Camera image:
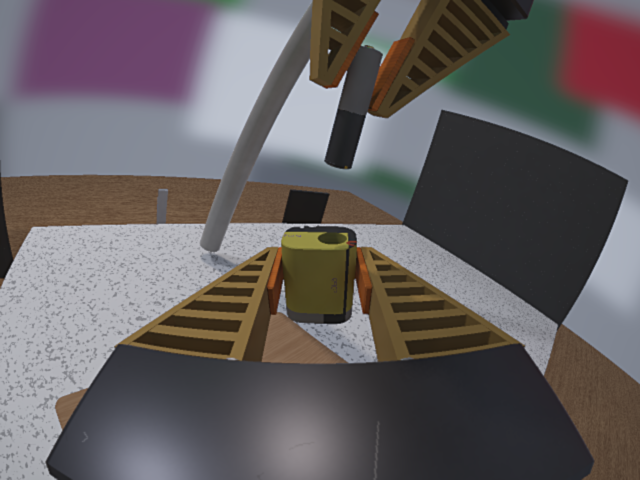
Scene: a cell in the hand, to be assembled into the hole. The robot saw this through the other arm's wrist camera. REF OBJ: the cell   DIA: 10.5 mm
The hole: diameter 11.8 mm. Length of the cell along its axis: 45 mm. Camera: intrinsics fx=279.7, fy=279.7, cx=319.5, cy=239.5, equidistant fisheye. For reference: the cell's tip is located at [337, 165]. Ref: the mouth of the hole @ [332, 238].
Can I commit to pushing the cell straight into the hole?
No. Swing the cell's rear end 13° left and 4° away from the camera, pivoting on its tip. Shift the cell 1.6 mm left and 0.8 mm toward the camera. Then push it straight in.
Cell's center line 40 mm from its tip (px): [365, 60]
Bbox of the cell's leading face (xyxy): [324, 160, 350, 169]
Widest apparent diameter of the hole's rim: 29 px
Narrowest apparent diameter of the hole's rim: 12 px
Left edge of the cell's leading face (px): [324, 161]
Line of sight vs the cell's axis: 77°
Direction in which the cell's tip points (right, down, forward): [-0.23, 0.84, 0.49]
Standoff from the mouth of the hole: 29.3 mm
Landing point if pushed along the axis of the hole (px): [336, 237]
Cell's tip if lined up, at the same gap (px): [333, 165]
